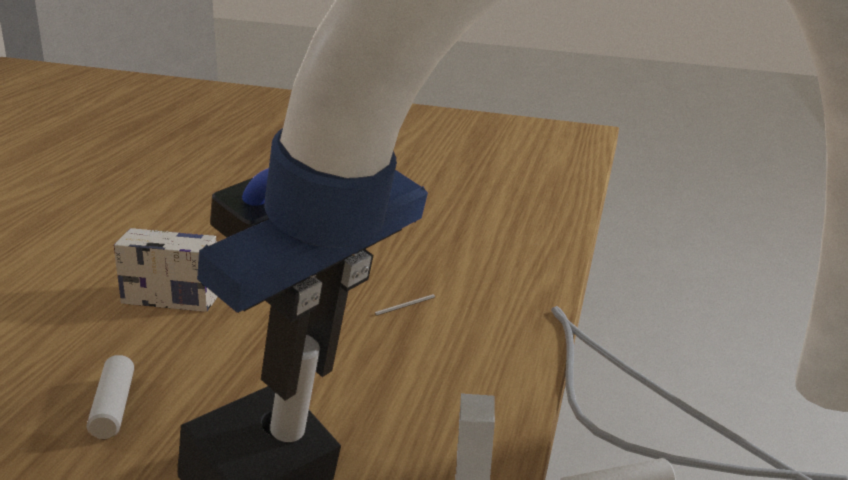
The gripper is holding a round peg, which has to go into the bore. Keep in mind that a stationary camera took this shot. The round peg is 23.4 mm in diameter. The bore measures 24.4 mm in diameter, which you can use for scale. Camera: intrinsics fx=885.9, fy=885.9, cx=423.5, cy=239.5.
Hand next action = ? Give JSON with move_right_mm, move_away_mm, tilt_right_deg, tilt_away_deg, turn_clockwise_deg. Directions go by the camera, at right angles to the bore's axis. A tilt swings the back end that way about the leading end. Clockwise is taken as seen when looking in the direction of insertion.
{"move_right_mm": -5.9, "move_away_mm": 6.1, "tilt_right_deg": 0, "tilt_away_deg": 0, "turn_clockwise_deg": 0}

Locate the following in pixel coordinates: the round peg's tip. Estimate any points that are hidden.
[287, 430]

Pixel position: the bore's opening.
[279, 422]

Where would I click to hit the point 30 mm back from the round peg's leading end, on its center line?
[292, 400]

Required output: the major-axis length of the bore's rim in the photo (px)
36 px

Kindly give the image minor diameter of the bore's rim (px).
27 px

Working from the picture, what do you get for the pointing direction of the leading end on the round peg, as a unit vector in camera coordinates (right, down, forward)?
[-0.20, 0.79, 0.58]

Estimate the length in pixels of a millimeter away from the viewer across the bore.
1.1

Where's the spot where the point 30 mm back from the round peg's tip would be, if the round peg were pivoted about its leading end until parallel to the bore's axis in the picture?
[292, 400]

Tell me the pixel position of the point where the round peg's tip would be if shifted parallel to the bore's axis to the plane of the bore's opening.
[287, 430]

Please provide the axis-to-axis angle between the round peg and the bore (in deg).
0°
